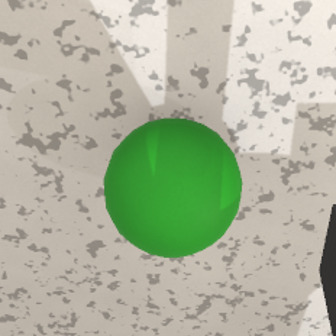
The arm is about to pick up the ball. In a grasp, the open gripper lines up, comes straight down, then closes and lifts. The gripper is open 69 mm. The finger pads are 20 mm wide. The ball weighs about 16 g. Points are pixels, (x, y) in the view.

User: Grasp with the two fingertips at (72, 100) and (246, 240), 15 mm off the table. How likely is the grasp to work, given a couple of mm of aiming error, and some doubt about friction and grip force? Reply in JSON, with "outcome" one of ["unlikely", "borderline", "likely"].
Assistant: {"outcome": "likely"}
